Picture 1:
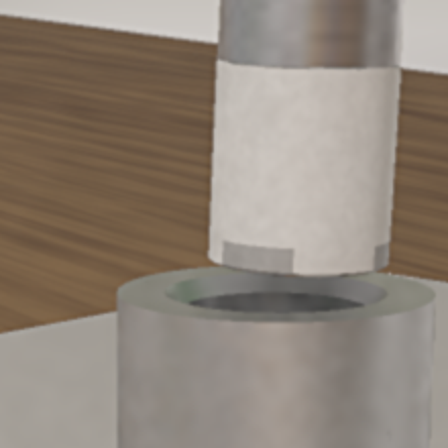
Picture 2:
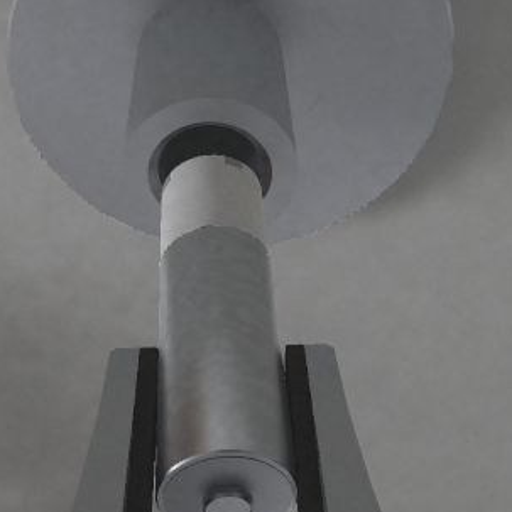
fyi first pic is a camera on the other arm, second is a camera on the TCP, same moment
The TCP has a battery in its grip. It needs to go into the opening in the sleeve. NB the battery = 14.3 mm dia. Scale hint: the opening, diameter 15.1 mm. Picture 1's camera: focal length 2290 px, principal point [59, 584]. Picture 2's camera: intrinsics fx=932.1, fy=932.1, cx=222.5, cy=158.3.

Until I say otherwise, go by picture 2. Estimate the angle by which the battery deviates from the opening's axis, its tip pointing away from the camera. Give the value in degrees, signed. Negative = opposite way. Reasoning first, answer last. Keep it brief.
If it were straight, the battery would be seen about 36° from end-on
It's seen about 37° from end-on
Its rear end leans 37 - 36 = 1° away from the camera, so its tip points towards the camera
Final answer: -1

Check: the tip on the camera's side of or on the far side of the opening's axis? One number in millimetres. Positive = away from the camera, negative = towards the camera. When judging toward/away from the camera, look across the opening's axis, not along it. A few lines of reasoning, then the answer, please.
Picture 2: tip at [211, 194], opening at [209, 174]
Picture 1: tip at [297, 264], opening at [275, 292]
Let g be the gap along the axis, d the offset away from picture 2's camera, and s the offset to the right in picture 2
s ≈ 0.2 mm
In picture 2 it looks 2.8 mm out along the axis: 0.57 g + 0.82 d = 2.8
In picture 1 it looks 2.2 mm out along the axis: 0.98 g - 0.06 d + 0.17 s = 2.2
Solving: g = 2.3 mm, d = 1.8 mm
Final answer: 1.8

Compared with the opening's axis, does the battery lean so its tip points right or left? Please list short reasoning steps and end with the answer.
Tip at [211, 194]
50 mm back along its center line: [227, 499]
If it were straight, that would be at [213, 492]
The difference has a component of 14.1 px right
At about 10.14 px/mm, that's 14.1 / 10.14 = 1.4 mm
Its rear end leans asin(1.4 / 50) = 2° that way, so its tip points left
Final answer: left
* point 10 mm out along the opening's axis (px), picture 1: [278, 167]
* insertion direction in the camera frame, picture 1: [0.01, 0.95, 0.30]
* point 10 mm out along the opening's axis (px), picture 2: [210, 217]
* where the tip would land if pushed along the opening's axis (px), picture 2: [211, 185]
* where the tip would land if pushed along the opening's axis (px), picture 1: [297, 293]
